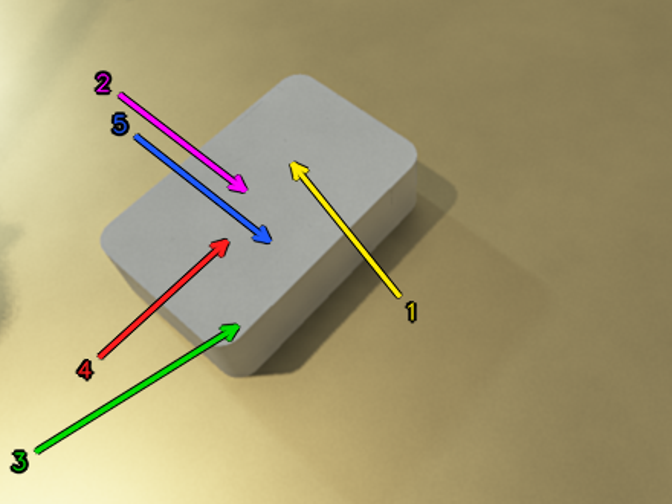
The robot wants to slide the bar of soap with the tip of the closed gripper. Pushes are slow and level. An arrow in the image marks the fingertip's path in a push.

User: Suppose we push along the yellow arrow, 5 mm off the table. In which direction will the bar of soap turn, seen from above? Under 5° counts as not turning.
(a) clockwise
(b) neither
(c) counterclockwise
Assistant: c
